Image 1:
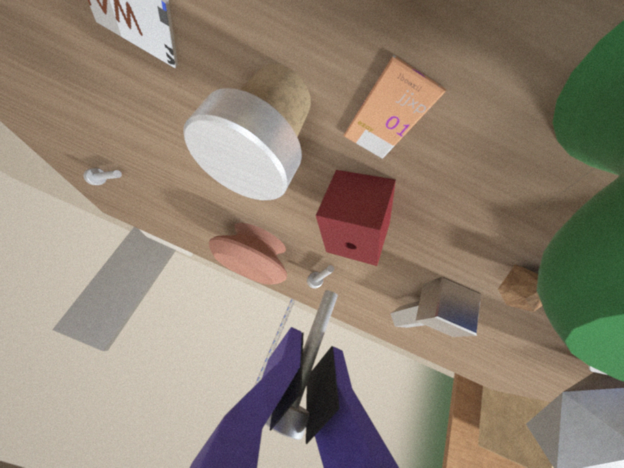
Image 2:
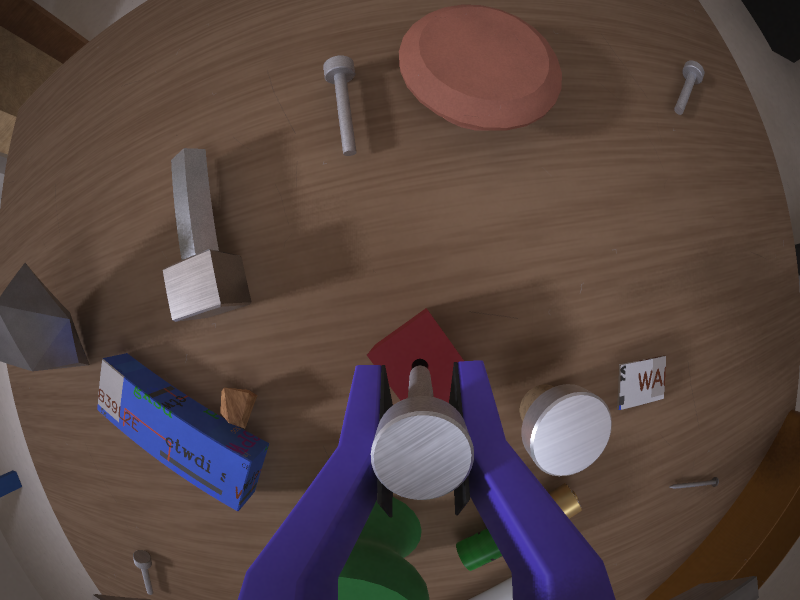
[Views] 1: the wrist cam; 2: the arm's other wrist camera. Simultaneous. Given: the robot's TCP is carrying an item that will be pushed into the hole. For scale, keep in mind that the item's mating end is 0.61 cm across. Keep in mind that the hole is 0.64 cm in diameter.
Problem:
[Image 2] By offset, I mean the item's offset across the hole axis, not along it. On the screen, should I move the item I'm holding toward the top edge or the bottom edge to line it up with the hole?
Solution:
bottom
